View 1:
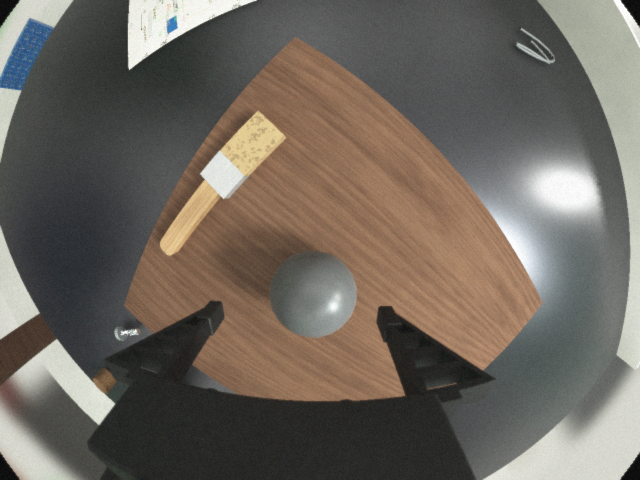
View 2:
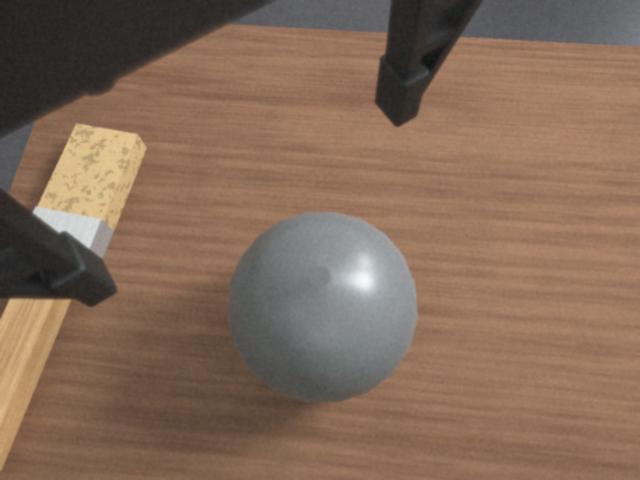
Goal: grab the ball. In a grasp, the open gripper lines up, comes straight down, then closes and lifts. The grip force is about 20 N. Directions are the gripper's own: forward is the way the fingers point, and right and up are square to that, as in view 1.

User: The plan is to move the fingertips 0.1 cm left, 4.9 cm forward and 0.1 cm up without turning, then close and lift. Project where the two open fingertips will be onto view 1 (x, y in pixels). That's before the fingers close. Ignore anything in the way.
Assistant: [246, 274] and [359, 276]

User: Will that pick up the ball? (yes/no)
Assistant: no
